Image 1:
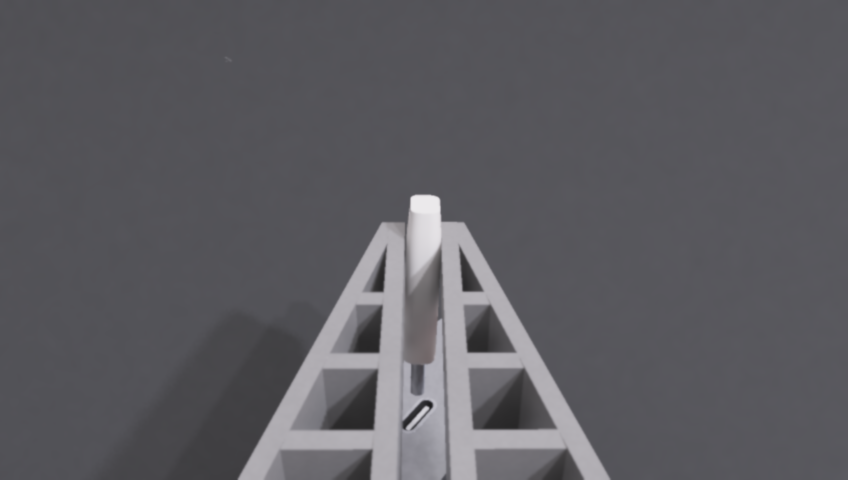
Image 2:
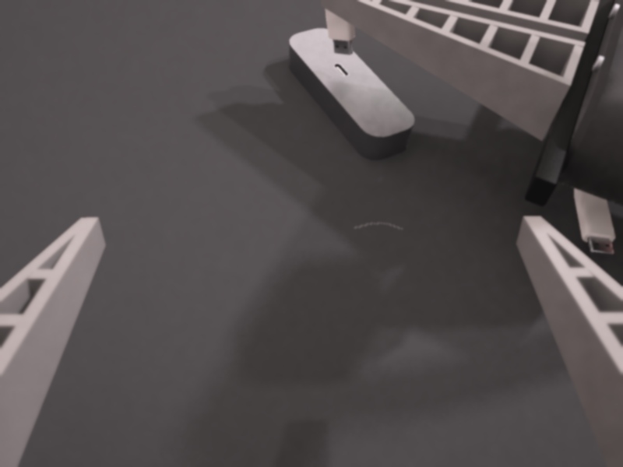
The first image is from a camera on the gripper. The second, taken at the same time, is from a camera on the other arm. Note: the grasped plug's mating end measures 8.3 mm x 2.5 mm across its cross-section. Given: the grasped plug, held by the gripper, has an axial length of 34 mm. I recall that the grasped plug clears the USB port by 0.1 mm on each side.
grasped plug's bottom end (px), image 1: (417, 384)
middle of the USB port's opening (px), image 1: (417, 415)
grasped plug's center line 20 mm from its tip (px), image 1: (421, 282)
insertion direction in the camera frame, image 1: [0.00, 0.81, 0.59]
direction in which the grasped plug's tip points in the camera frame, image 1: [-0.04, 0.93, 0.38]
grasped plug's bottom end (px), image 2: (343, 53)
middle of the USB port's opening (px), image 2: (341, 69)
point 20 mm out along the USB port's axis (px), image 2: (346, 27)
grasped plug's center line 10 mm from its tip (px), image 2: (341, 29)
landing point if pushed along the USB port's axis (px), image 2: (341, 69)
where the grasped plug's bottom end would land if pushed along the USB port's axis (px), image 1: (417, 415)
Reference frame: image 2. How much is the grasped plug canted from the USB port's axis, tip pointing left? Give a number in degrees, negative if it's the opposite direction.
-12
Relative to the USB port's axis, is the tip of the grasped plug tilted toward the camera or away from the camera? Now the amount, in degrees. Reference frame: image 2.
7 degrees toward
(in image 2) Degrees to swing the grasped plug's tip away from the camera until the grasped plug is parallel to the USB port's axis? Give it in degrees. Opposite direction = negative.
7
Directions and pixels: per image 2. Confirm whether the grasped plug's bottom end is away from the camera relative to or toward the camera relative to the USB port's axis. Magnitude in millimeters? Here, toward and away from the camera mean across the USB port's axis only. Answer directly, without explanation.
0.0 mm
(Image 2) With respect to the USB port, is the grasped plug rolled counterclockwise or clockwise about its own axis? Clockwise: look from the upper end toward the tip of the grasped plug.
counterclockwise
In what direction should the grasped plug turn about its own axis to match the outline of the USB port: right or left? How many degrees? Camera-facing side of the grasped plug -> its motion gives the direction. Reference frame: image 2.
35 degrees left
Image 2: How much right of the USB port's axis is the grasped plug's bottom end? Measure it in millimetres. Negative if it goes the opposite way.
0.0
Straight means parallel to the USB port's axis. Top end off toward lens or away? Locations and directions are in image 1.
away
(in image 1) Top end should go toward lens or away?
toward
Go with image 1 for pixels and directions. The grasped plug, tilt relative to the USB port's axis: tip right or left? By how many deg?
3 degrees left
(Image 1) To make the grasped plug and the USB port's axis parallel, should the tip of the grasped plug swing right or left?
right
